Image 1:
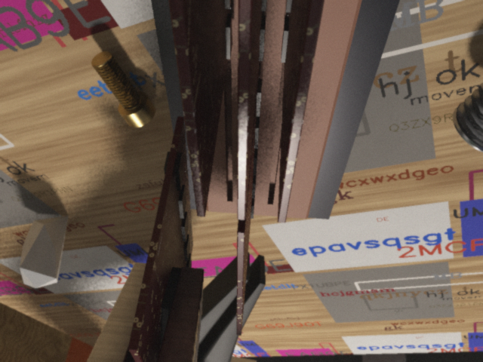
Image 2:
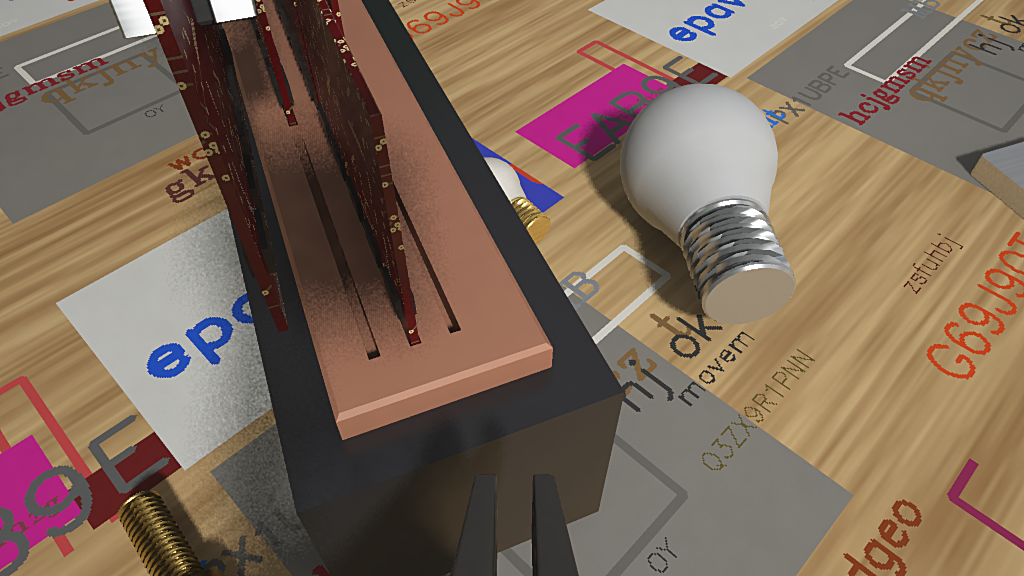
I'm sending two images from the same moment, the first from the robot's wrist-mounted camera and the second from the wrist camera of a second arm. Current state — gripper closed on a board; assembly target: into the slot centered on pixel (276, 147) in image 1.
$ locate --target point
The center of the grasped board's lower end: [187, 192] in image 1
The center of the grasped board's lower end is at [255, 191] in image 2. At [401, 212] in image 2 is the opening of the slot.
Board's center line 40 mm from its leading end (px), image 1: [164, 317]
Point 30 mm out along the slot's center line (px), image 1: [272, 226]
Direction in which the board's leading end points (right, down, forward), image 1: [0.08, -0.82, 0.57]
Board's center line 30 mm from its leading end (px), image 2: [204, 48]
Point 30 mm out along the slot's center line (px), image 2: [383, 96]
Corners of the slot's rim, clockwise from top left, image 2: [356, 123], [365, 121], [459, 326], [448, 330]
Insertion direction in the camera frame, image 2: [0.00, 0.65, 0.76]
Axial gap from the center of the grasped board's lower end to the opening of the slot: 18 mm
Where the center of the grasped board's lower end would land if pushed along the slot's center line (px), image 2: [279, 256]
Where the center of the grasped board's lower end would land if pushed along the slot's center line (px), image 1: [194, 147]
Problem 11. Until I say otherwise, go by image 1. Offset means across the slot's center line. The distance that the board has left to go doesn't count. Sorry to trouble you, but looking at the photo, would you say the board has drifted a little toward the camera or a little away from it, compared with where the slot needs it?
away
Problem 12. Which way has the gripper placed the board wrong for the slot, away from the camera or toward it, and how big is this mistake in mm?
Away from the camera, 5 mm.
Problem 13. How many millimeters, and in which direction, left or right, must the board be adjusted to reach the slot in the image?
27 mm, right
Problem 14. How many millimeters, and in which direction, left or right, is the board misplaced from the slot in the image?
27 mm, left
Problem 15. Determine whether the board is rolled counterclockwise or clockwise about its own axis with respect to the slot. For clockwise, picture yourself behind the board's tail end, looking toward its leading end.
Clockwise
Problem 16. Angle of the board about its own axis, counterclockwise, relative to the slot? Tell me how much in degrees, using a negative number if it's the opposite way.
-2
